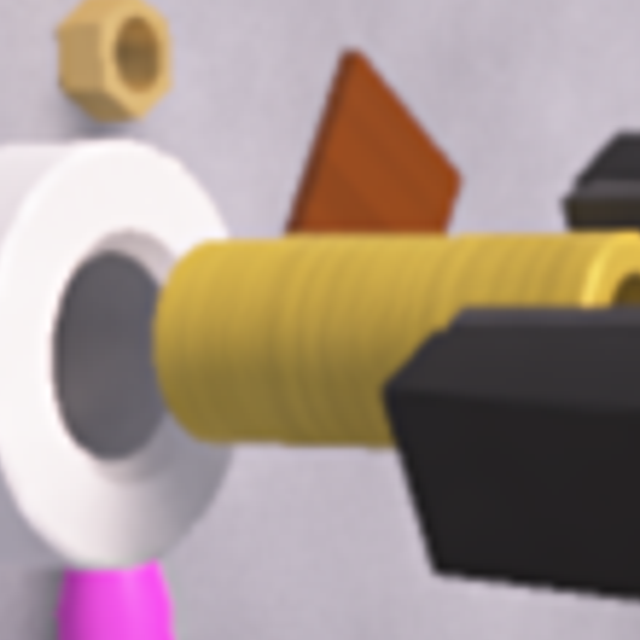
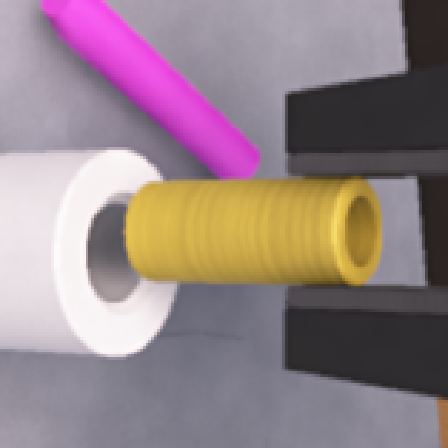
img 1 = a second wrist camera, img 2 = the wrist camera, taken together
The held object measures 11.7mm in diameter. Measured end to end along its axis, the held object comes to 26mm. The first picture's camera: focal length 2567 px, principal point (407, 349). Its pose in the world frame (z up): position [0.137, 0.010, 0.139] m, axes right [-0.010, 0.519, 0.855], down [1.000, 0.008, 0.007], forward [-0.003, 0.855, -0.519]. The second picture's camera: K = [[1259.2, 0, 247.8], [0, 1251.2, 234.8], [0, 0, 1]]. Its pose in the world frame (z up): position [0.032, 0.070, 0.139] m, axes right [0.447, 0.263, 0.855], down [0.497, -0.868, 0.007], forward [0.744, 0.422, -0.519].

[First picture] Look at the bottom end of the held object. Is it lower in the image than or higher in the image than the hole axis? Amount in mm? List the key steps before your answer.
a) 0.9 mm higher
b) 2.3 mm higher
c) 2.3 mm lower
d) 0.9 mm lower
Tip at (215, 341), hole at (131, 356)
Gap along the axis ≈ 4.1 mm
Pushed straight in, it lands at (157, 340)
Its miss has a component of 16.2 px toward the top of the picture
Scale that way ≈ 17.46 px/mm
Offset = 16.2 / 17.46 = 0.9 mm
So: a

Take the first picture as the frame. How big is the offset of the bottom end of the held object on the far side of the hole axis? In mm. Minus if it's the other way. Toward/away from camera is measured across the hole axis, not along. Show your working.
The first picture: tip at (215, 341), hole at (131, 356)
The second picture: tip at (154, 231), hole at (124, 253)
Let g be the gap along the axis, d the offset away from the first picture's camera, and s the offset downward in the first picture
s ≈ -0.9 mm
In the first picture it looks 4.7 mm out along the axis: 0.79 g + 0.61 d = 4.7
In the second picture it looks -2.6 mm across the axis (down is positive): -0.88 d + 0.47 s = -2.6
Solving: g = 4.0 mm, d = 2.5 mm
So: 2.5

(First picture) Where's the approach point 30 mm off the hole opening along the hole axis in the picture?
(603, 361)

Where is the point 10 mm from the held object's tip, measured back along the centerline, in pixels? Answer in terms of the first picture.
(364, 342)

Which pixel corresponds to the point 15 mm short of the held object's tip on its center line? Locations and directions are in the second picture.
(266, 231)

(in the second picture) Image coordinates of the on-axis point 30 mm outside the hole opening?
(353, 257)

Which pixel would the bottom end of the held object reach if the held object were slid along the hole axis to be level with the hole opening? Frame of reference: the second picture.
(126, 231)
